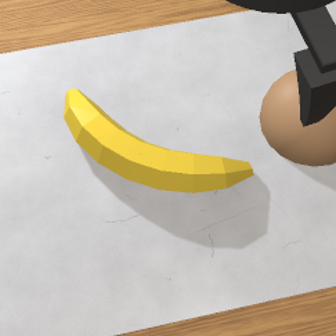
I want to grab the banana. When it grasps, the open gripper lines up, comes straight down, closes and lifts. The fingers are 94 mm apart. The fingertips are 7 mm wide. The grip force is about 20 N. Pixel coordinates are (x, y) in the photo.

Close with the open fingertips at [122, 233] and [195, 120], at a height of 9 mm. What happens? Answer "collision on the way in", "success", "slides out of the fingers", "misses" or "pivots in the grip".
success
